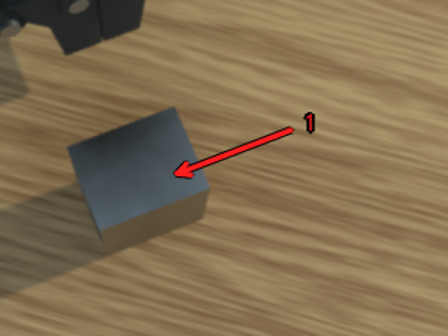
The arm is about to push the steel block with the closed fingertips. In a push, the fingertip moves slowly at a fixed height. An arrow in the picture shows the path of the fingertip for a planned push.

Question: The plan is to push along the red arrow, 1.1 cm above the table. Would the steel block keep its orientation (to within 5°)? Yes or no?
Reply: Yes
